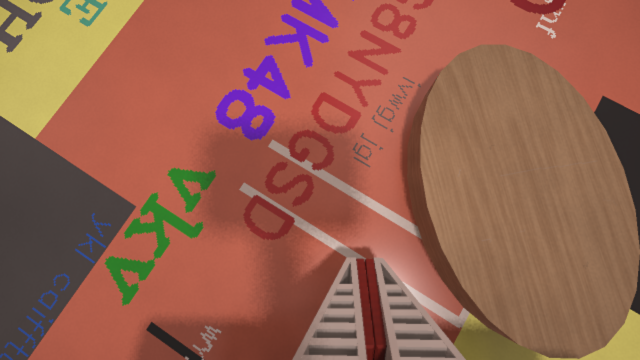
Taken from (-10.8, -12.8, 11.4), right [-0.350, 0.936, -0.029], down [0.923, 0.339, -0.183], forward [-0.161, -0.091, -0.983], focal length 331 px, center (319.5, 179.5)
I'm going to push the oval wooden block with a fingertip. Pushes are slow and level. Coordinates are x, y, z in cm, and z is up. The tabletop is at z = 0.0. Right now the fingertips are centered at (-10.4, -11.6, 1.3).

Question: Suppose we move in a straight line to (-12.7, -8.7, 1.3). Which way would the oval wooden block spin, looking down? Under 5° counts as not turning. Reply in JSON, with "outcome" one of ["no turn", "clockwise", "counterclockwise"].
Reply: {"outcome": "counterclockwise"}

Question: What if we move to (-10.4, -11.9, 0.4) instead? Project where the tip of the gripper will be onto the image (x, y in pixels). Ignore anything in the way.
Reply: (352, 264)

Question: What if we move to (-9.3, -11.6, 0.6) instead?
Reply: (349, 302)

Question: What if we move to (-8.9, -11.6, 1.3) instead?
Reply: (346, 320)
